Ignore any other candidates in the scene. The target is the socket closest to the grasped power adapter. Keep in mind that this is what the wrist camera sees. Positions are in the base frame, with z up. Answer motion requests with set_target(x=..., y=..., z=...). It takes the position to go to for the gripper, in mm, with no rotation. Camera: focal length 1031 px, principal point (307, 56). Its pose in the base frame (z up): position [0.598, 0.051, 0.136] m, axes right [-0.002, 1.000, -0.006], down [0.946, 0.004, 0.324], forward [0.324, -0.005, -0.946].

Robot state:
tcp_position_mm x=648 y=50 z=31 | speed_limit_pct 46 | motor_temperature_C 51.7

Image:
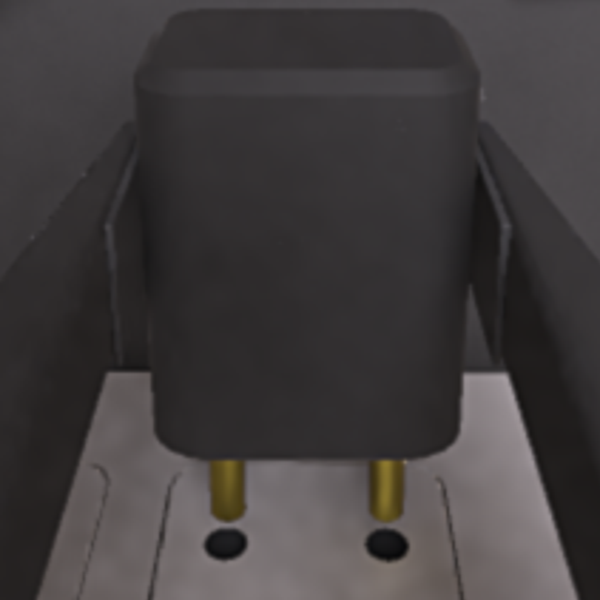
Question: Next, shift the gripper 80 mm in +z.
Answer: set_target(x=648, y=50, z=111)
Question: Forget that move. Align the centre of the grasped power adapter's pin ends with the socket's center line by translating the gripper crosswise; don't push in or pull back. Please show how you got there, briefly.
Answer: Now at x=648 y=50 z=31
Move by x=0 y=0 z=4
x: 648 + 0 = 648
y: 50 + 0 = 50
z: 31 + 4 = 35
Answer: set_target(x=648, y=50, z=35)
